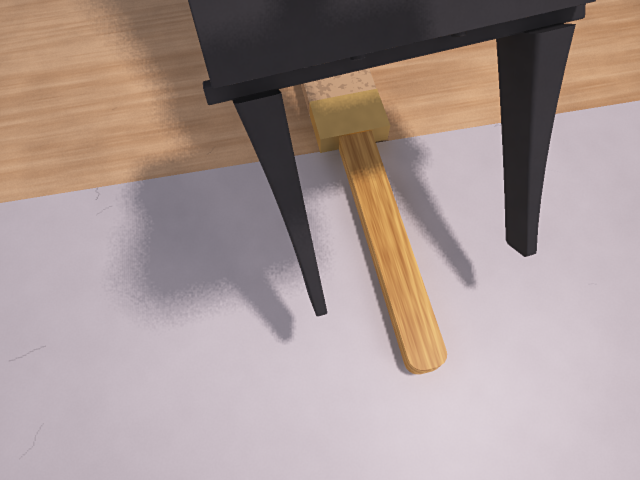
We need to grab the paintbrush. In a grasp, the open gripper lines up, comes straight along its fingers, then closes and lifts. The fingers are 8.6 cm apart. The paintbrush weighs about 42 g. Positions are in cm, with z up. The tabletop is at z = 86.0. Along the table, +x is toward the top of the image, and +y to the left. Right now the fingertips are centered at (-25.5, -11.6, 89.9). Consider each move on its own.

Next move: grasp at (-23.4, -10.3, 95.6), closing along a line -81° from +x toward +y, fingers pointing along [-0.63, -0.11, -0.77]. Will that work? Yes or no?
No

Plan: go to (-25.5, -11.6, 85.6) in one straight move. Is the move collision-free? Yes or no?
No

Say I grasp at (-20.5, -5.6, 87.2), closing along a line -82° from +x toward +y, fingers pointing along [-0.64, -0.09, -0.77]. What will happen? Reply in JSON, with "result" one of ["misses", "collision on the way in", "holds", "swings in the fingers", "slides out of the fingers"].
{"result": "collision on the way in"}

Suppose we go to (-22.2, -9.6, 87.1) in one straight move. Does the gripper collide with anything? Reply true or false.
false

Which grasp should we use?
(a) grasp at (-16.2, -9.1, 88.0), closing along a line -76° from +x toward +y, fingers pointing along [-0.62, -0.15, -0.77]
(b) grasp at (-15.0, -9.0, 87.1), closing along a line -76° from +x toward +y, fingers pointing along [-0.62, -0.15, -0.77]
(b)

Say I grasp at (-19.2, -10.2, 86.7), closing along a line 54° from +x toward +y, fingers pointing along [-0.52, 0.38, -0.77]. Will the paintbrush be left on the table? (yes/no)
yes
